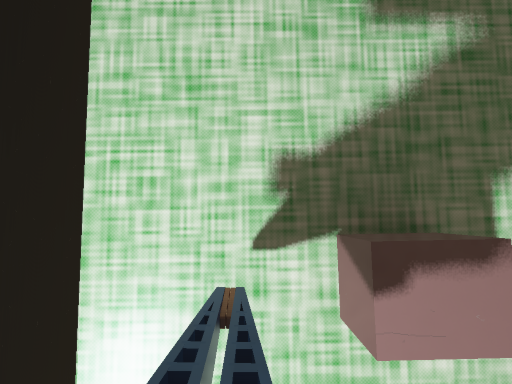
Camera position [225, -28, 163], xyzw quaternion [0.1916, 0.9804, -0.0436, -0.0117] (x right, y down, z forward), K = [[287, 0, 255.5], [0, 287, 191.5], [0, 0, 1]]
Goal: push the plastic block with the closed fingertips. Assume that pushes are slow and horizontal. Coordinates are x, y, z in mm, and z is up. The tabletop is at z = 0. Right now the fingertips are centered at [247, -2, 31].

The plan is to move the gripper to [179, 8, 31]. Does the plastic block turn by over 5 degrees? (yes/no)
yes
